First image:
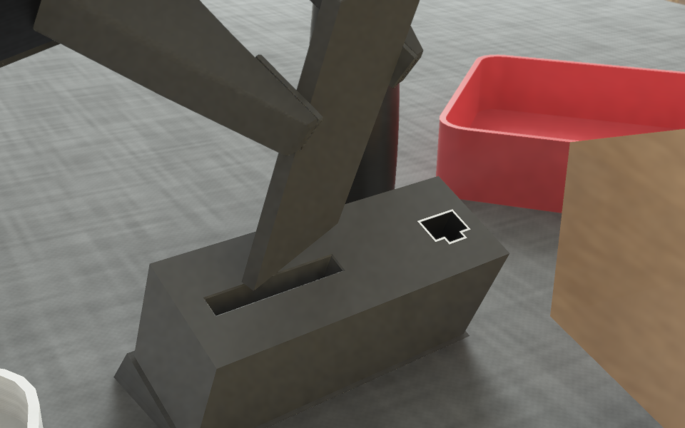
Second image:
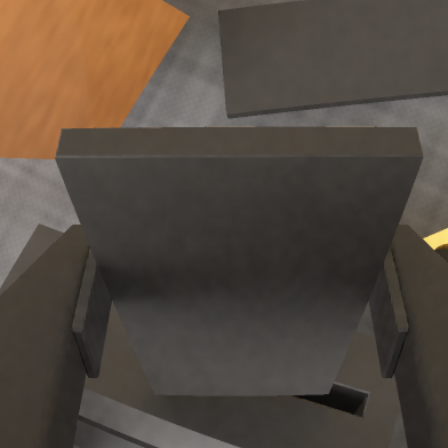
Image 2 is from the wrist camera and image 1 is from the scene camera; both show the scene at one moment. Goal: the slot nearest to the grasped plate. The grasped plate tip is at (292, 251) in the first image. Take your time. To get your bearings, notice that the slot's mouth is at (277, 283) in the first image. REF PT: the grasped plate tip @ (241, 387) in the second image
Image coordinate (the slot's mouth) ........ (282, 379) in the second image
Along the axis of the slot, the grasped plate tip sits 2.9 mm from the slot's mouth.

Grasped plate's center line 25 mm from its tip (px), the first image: (316, 177)
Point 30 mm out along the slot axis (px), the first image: (305, 196)
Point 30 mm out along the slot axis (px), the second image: (297, 323)
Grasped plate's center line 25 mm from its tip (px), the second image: (241, 344)
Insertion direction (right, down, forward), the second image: [-0.02, 0.61, 0.79]
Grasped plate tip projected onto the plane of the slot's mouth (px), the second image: (241, 391)
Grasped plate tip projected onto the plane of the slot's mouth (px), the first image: (289, 259)
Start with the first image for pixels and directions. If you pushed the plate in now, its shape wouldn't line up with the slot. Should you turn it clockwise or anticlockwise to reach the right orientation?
Turn it clockwise.
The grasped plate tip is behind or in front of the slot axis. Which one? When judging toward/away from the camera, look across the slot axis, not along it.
Behind
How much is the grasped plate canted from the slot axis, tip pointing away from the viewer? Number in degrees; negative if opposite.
-2
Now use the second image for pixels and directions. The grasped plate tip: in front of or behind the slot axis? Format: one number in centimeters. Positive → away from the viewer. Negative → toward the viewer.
-0.4
